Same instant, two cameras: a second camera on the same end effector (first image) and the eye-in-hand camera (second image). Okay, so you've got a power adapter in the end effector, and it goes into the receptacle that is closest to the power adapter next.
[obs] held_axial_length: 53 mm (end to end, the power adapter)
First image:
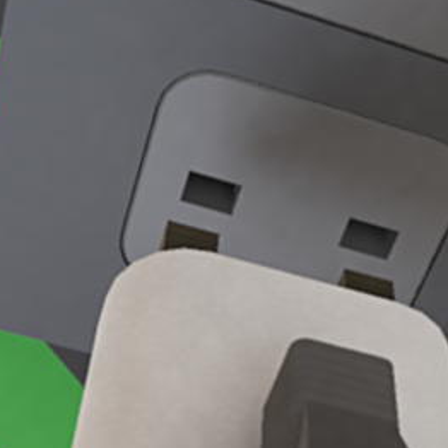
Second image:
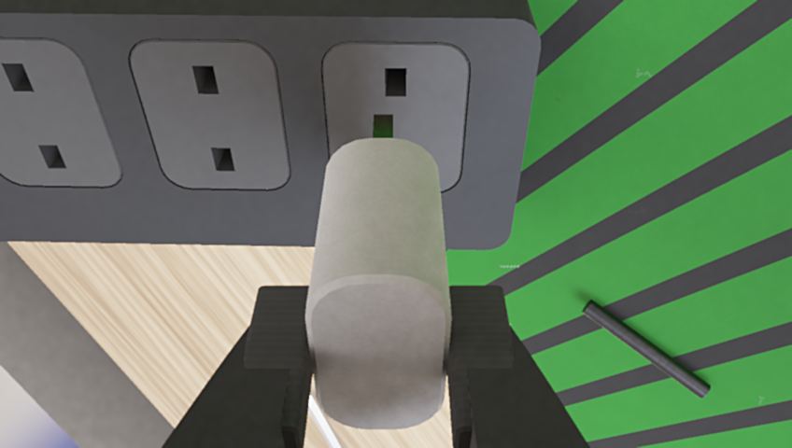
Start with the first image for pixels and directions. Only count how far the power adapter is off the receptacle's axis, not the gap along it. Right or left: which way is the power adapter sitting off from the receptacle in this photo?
left
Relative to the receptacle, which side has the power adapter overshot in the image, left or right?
Left
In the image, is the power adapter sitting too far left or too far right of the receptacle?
Left
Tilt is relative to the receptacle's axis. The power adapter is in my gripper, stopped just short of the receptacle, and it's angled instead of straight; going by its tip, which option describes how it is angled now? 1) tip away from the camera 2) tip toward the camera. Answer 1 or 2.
2
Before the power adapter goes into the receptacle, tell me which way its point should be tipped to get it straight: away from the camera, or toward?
Away
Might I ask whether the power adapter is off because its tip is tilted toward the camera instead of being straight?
Yes
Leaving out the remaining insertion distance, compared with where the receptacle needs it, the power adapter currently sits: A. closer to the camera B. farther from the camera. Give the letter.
A
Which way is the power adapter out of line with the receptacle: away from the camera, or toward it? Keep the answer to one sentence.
It is out of line toward the camera.
